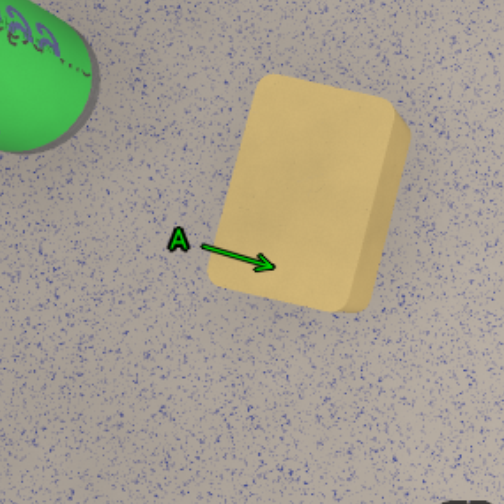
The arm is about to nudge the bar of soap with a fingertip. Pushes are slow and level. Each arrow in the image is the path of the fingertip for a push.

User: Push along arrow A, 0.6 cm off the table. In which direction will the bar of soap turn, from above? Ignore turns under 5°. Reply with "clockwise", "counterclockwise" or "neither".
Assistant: counterclockwise
